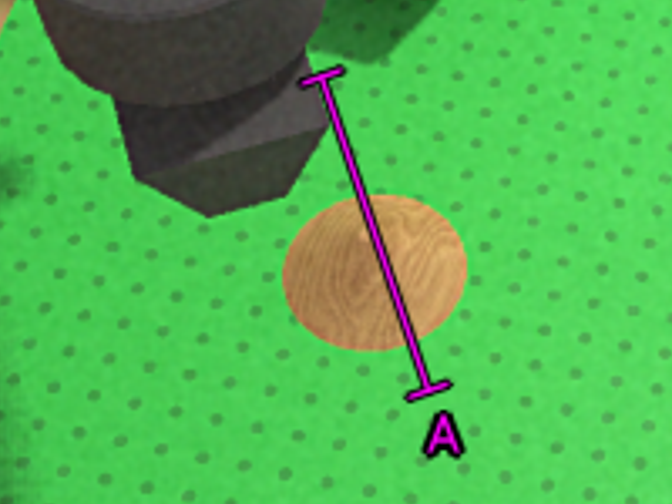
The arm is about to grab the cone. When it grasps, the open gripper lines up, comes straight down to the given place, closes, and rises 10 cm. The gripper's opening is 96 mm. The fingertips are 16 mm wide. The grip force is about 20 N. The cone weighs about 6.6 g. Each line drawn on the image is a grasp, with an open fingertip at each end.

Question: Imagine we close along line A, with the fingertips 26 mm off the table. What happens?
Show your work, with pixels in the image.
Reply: Open fingertips: [321, 77] and [428, 390]
Way in: clear.
Between the pads: nothing. They close 9 mm short of it.
Answer: The fingers miss it, and close on air.
